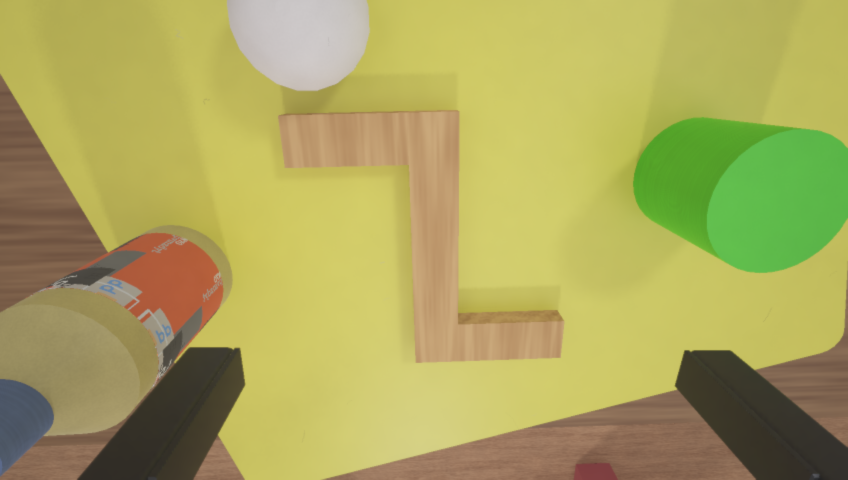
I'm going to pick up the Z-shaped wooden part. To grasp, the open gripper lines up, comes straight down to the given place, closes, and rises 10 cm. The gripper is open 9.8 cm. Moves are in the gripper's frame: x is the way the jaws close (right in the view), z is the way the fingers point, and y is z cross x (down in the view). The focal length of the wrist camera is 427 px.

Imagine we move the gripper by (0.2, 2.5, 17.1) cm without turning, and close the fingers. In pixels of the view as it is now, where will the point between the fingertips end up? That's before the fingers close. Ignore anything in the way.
(432, 228)

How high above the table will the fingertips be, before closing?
0.6 cm

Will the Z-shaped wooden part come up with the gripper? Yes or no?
Yes

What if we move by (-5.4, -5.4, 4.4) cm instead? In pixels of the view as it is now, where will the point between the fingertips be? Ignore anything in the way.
(259, 101)

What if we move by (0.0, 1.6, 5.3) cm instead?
(444, 311)

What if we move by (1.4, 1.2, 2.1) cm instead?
(501, 356)

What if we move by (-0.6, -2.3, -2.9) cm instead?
(458, 356)
